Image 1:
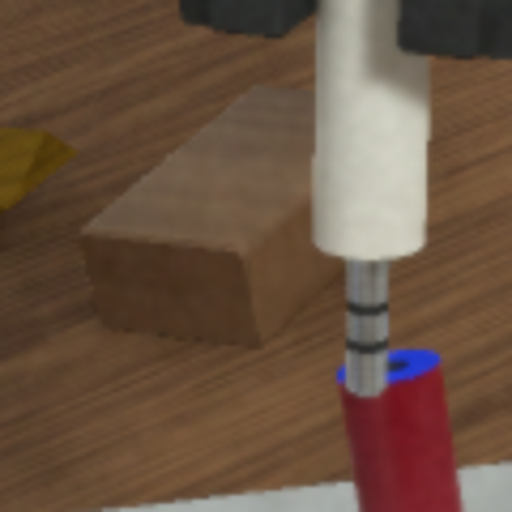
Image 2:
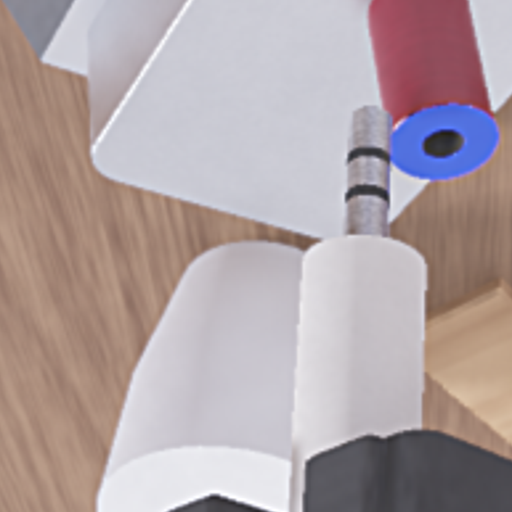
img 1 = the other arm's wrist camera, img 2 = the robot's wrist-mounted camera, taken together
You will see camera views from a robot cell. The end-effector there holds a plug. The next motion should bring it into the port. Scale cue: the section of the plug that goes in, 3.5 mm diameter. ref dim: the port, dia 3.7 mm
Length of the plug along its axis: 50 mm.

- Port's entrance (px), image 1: [388, 367]
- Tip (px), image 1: [366, 391]
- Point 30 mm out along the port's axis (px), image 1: [336, 43]
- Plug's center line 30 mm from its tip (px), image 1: [373, 62]
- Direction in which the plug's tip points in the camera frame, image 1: [-0.07, 0.96, 0.28]
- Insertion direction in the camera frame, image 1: [0.11, 0.97, 0.22]
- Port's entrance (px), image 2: [443, 143]
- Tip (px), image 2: [371, 114]
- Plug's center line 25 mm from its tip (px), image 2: [358, 395]
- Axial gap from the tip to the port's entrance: 0.4 mm
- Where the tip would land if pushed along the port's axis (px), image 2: [370, 110]
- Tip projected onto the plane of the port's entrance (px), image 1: [366, 395]
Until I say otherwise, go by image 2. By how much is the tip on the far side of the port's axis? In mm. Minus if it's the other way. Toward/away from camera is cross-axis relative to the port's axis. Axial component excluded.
-5.6
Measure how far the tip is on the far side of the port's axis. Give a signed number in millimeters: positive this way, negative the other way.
-5.6
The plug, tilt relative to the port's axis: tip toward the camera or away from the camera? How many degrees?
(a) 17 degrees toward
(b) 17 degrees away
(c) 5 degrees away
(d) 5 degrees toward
d
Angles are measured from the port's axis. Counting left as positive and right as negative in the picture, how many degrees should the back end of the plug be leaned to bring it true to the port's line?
-10°
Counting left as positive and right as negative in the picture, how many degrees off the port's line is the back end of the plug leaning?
10°
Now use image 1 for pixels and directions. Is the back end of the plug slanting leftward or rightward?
It slants rightward.
